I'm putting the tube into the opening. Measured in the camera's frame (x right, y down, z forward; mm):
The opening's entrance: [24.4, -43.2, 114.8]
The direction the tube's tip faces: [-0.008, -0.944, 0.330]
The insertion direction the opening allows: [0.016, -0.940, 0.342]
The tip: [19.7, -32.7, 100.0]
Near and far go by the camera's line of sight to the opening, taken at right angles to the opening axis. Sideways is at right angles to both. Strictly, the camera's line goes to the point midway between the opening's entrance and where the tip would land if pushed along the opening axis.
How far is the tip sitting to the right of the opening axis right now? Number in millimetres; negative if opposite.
-1.9
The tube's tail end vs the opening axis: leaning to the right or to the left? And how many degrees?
Right, 1°
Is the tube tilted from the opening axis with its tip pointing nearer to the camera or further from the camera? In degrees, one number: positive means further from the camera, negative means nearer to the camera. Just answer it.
-1
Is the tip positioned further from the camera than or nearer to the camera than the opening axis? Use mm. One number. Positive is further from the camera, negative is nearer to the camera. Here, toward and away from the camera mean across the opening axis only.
-11.1
